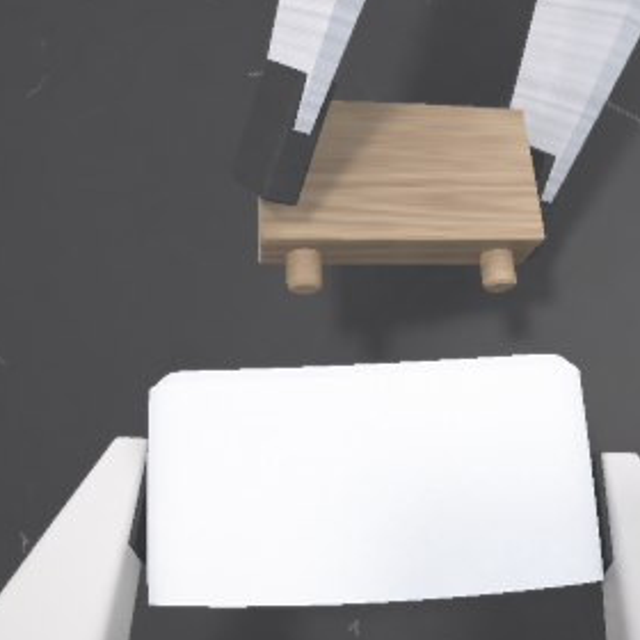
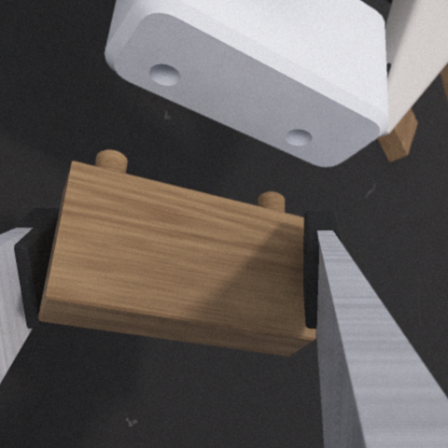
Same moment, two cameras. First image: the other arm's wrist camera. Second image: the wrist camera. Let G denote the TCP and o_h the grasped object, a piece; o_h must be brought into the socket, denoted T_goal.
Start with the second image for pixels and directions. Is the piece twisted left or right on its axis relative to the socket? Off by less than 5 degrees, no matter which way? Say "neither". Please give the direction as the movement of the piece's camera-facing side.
left
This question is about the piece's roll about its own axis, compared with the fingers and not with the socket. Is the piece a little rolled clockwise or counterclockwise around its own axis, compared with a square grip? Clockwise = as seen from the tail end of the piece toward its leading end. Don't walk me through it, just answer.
clockwise
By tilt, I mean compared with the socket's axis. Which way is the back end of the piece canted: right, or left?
It's canted right.
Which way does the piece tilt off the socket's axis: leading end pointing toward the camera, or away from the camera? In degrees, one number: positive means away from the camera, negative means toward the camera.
1
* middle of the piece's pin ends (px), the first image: (405, 288)
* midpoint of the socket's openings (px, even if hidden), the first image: (378, 390)
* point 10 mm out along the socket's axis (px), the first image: (375, 334)
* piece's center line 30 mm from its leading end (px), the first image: (392, 145)
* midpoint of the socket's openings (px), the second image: (236, 108)
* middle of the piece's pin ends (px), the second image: (196, 178)
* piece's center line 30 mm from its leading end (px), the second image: (185, 302)
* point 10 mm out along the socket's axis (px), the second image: (232, 142)
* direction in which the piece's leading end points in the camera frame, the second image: [-0.01, -0.89, 0.46]
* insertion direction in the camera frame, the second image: [0.02, -0.90, 0.45]
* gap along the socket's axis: 20 mm
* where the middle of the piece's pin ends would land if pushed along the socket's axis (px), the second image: (204, 107)
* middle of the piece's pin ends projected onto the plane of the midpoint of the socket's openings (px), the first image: (413, 395)
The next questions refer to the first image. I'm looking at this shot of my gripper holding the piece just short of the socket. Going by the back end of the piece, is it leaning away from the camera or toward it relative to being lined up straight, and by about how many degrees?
Toward the camera, 2°
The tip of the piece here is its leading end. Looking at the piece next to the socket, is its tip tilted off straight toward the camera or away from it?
Its tip is tilted off away from the camera.
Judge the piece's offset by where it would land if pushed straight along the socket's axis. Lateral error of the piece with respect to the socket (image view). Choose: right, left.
Right
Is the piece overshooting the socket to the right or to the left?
right
